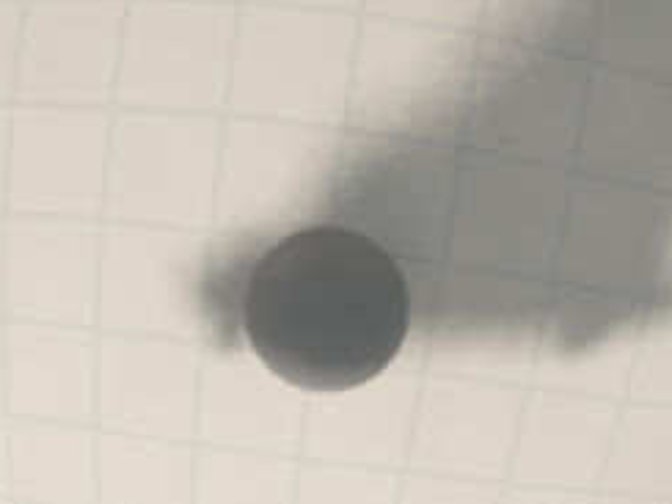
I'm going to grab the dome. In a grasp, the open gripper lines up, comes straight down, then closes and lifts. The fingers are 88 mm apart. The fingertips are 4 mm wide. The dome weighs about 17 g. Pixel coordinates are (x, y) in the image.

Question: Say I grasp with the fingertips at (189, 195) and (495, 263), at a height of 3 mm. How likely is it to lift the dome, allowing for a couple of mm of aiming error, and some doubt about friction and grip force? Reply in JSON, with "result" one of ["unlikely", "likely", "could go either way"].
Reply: {"result": "unlikely"}
